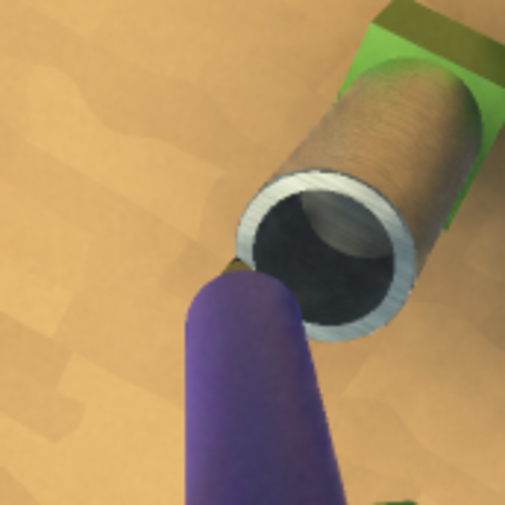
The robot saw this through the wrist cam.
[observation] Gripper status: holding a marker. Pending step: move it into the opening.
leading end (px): [236, 262]
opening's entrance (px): [322, 258]
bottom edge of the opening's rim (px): [321, 325]
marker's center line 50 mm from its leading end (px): [251, 388]
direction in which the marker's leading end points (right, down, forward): [-0.03, -0.28, 0.96]
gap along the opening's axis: 4.3 mm
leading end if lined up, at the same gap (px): [315, 270]
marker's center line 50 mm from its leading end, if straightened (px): [104, 426]
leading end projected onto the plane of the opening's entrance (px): [245, 251]

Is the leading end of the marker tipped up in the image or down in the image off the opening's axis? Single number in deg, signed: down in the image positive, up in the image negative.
6

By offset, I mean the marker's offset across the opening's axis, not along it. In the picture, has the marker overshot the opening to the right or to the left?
It has overshot to the left.

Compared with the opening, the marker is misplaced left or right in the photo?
Left
